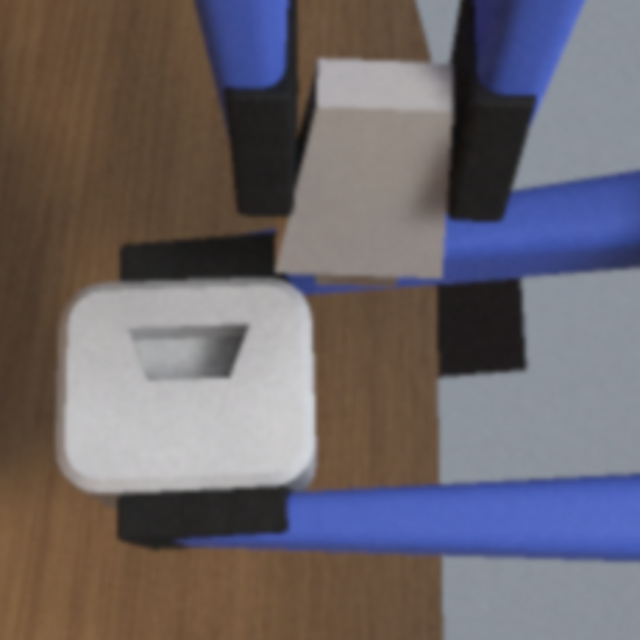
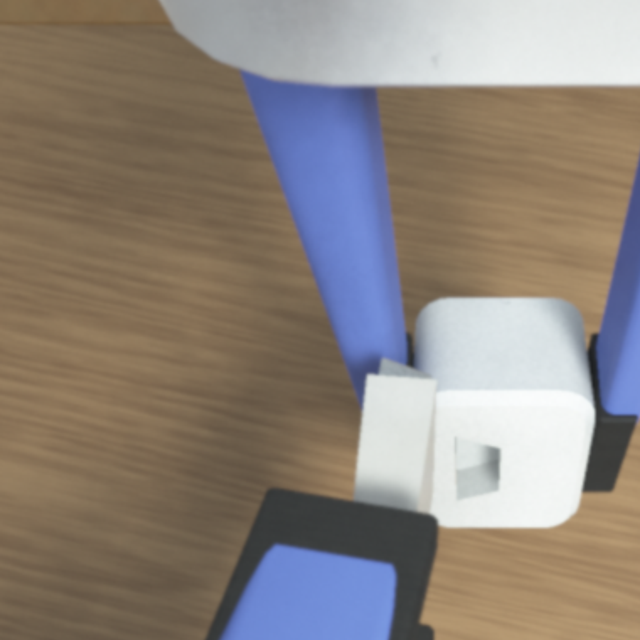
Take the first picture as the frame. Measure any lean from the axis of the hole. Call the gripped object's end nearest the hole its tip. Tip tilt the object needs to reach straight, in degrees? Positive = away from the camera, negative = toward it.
+2.4°

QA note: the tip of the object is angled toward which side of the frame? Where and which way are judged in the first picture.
Left

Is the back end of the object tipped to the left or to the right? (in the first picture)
right

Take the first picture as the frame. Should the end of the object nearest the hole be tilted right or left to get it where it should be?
right

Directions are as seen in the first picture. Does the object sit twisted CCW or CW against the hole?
It sits twisted 3.3° CW.

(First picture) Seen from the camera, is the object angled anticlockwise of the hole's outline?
No

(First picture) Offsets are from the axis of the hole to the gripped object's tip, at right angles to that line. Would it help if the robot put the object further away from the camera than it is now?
No

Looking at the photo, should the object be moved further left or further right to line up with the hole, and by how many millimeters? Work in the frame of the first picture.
Further left, 25.1 mm

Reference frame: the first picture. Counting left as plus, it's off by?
-25.1 mm
